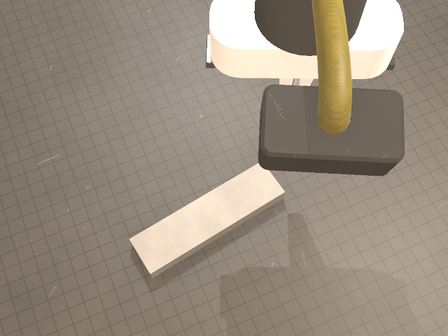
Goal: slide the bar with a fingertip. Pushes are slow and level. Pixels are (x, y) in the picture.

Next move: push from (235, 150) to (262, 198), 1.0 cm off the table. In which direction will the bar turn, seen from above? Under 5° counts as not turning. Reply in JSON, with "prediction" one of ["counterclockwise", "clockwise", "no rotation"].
{"prediction": "clockwise"}
